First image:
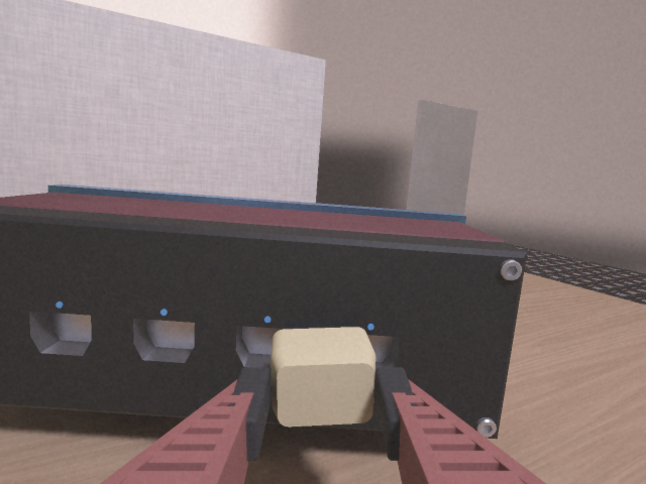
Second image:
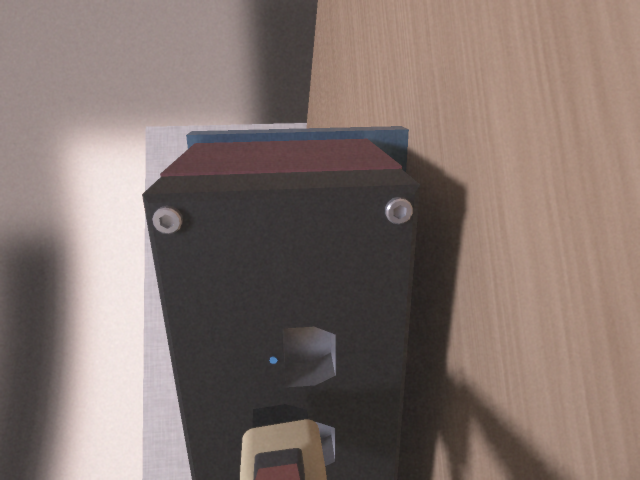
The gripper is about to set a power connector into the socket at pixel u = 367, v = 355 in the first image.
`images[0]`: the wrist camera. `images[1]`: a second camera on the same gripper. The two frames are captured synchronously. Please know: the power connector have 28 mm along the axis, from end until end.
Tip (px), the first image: (317, 340)
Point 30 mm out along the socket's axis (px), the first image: (380, 407)
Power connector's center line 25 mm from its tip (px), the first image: (324, 387)
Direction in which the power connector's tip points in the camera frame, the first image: [-0.08, -0.21, 0.97]
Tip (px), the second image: (284, 434)
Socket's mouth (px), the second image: (309, 357)
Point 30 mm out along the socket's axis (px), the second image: (319, 450)
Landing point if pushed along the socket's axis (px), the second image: (283, 407)
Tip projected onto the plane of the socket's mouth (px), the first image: (317, 328)
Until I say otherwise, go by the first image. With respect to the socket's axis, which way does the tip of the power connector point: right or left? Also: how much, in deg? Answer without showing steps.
Left, 4 degrees
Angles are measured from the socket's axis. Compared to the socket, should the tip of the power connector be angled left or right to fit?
Right.
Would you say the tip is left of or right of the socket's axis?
Left
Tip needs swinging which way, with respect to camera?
Away from the camera.
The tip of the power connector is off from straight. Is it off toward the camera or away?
toward
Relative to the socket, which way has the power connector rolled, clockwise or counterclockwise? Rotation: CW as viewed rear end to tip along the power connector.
Counterclockwise
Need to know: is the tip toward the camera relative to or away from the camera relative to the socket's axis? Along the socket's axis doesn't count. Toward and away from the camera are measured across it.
Toward
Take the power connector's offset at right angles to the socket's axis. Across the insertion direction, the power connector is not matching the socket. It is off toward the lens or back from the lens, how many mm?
Toward the lens, 10.7 mm.
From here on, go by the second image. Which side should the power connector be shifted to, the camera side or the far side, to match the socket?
The camera side, 16.4 mm.
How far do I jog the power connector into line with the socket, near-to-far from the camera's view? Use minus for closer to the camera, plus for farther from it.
-16.4 mm
